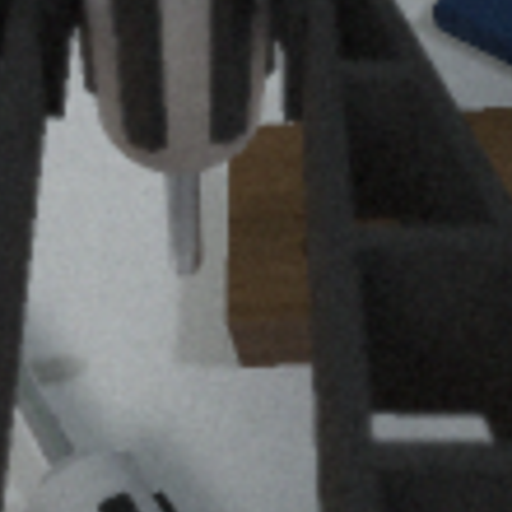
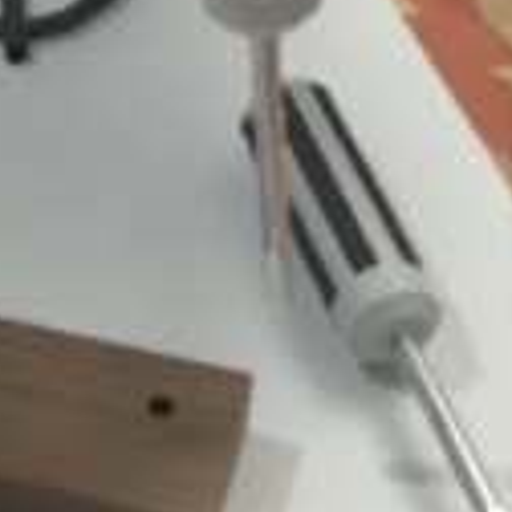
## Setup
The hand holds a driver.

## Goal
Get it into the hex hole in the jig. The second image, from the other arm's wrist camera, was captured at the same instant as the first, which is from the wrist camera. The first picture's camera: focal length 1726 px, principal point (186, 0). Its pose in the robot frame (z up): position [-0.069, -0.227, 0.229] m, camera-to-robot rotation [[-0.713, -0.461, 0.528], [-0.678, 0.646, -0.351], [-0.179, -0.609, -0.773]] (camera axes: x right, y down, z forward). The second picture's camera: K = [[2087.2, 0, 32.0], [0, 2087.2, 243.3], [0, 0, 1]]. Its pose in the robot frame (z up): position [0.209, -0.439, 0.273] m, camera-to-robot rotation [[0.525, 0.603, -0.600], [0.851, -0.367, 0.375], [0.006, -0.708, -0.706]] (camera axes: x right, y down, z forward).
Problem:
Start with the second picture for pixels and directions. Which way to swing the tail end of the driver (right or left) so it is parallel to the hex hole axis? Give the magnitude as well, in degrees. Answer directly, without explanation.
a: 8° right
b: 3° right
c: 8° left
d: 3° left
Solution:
a
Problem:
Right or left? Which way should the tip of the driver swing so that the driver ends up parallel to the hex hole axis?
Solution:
Left
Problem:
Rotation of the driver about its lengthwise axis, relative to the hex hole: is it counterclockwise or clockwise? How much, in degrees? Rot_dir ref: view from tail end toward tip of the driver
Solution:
Unclear from this view: somewhere between 14° clockwise and 27° counterclockwise. I'd look again from closer, or from another side.
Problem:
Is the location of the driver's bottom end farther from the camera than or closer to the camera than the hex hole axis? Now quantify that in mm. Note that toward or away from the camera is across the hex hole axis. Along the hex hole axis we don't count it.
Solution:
Farther, 10 mm
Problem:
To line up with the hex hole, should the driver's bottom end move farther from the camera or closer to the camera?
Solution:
Closer
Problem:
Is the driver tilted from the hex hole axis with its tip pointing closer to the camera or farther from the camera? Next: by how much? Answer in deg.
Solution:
Closer, 12°
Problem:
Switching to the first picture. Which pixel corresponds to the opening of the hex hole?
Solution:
(317, 245)
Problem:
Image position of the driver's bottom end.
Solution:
(185, 263)
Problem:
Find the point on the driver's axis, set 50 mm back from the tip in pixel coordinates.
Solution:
(180, 106)
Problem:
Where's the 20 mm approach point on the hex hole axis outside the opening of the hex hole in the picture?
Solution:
(298, 170)
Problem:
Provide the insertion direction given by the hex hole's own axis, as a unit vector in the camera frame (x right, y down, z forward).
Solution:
[0.18, 0.61, 0.77]
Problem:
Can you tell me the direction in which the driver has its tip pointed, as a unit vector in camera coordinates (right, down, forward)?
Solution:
[0.01, 0.47, 0.88]
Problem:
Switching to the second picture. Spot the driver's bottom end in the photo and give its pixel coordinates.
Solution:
(279, 298)
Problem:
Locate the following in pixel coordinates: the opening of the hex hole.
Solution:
(161, 406)
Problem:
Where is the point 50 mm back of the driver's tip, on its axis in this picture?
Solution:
(263, 16)
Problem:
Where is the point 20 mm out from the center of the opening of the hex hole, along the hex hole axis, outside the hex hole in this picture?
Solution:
(167, 322)
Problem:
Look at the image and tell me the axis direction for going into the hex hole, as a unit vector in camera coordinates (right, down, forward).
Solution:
[-0.01, 0.71, 0.71]
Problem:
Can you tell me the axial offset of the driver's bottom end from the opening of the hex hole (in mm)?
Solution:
18 mm
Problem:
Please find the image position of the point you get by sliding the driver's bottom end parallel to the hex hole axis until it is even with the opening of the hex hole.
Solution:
(269, 374)
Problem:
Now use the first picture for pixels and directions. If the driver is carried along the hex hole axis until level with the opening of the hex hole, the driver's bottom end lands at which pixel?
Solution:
(208, 327)
